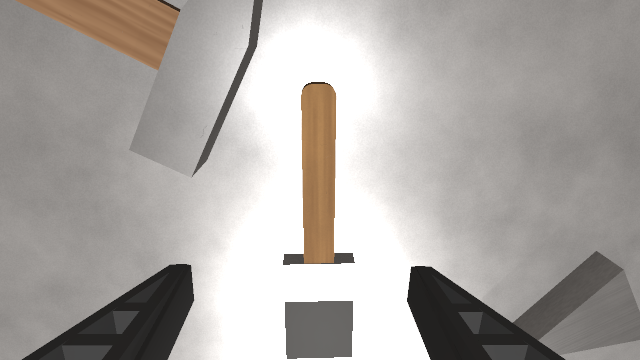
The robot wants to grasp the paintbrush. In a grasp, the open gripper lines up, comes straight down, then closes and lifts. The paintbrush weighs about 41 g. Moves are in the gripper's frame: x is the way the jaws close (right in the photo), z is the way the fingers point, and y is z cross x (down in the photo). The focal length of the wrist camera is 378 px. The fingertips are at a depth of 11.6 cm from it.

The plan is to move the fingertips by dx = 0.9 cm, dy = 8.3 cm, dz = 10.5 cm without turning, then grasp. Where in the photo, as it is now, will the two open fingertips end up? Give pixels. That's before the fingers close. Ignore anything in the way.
[264, 299] and [367, 299]

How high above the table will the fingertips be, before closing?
0.4 cm

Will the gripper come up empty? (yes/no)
no

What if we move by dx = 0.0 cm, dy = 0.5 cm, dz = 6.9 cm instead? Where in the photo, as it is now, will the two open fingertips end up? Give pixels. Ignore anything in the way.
[234, 207] and [371, 209]

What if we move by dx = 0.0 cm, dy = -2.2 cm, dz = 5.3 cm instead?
[224, 163] and [382, 166]
